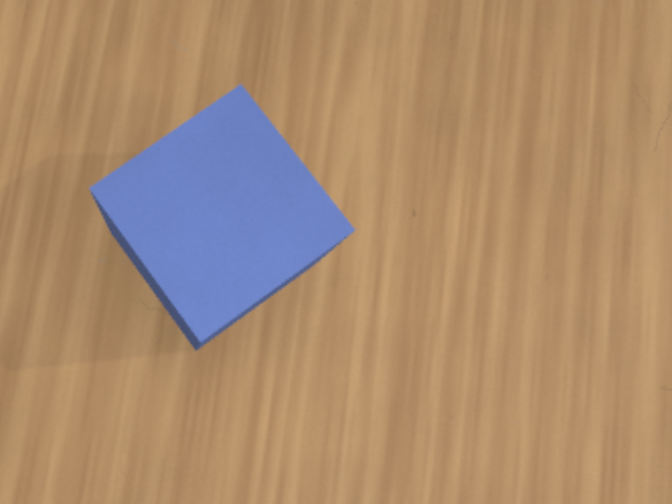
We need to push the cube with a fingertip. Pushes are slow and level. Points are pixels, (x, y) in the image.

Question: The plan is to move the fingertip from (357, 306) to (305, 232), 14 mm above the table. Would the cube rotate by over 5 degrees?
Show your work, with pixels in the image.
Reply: In the image, it goes mostly up.
The center of mass is at (216, 231). Projected to the push's height, it's at (214, 237).
The push's line passes right of the center of mass.
Pushing up, right of the center of mass, turns it counterclockwise.
Answer: Yes.
